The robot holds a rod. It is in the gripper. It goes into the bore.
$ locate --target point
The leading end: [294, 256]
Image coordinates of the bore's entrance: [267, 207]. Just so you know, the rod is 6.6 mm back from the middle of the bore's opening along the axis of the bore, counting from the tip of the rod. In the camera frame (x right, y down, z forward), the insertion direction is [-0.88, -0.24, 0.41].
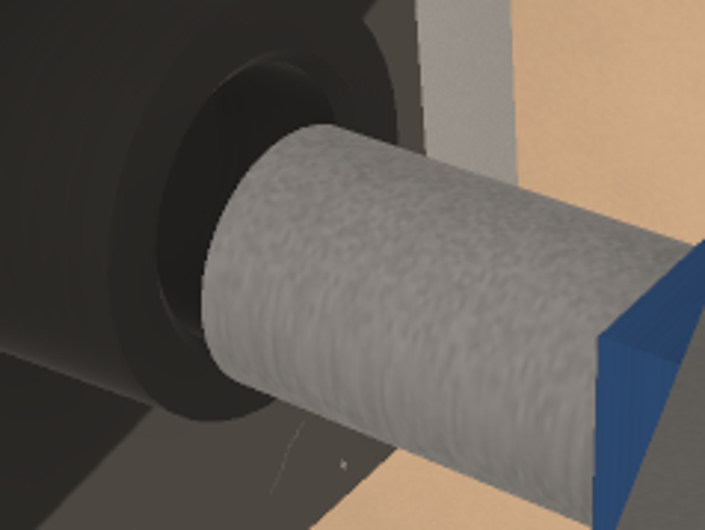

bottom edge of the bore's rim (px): [224, 344]
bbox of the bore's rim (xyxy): [168, 65, 354, 344]
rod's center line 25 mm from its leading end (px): [593, 366]
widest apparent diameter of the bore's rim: 287 px
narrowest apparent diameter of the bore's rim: 172 px
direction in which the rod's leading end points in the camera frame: [-0.87, -0.29, 0.41]
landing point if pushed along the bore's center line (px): [222, 233]
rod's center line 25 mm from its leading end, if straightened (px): [597, 348]
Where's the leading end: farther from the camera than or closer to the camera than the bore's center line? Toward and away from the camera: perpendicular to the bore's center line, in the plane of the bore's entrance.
closer
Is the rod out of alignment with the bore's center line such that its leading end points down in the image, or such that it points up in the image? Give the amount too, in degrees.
up, 2.8 degrees
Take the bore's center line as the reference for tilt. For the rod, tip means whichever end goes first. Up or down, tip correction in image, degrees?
Down 2.8°
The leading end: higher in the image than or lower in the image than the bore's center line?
lower
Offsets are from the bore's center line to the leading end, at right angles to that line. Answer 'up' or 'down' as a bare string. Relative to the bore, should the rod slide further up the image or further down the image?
up
